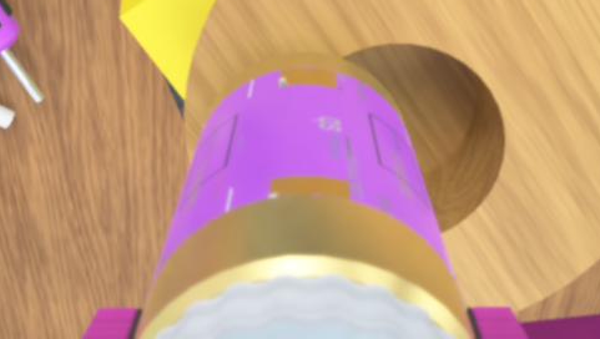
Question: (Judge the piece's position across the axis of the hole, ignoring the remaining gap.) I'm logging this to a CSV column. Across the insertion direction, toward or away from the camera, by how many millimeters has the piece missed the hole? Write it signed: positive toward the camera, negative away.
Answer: 4.9

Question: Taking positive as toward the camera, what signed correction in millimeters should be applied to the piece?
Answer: -4.9 mm

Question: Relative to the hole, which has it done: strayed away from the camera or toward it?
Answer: toward

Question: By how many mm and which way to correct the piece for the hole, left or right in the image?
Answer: 28.3 mm right
